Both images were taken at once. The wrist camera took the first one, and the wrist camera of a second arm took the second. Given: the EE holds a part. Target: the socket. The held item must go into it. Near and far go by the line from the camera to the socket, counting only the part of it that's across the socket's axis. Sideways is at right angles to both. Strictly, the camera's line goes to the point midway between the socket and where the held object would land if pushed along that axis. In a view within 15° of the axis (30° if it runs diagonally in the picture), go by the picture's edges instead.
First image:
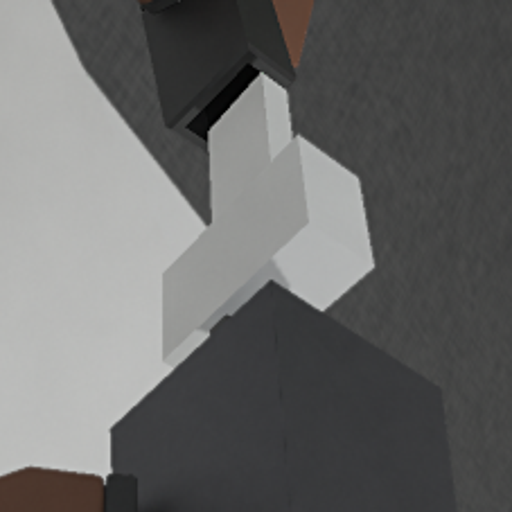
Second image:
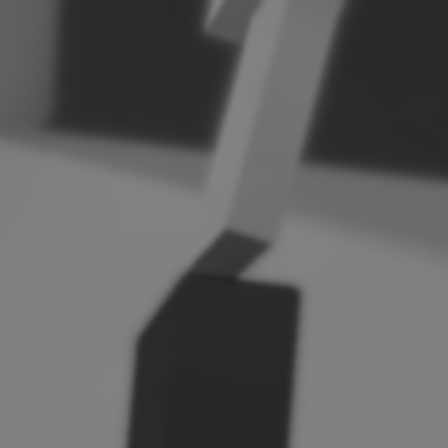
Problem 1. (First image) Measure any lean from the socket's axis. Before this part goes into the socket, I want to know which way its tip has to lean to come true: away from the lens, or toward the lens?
Toward the lens
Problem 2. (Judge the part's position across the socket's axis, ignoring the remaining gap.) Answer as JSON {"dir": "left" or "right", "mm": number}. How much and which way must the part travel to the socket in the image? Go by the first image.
{"dir": "left", "mm": 1}
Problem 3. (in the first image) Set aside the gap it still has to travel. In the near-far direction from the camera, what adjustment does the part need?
Move it farther from the camera.
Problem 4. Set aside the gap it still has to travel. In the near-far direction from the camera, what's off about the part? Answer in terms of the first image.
It's too near the camera.
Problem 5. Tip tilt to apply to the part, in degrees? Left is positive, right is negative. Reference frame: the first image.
+5.7°
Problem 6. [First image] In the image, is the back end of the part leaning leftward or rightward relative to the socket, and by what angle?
Leftward, 5.7°
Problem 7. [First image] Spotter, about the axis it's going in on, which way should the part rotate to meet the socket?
Clockwise
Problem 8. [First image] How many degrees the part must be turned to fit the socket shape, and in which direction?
4.0° clockwise
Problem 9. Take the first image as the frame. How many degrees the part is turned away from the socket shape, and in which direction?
4.0° counterclockwise
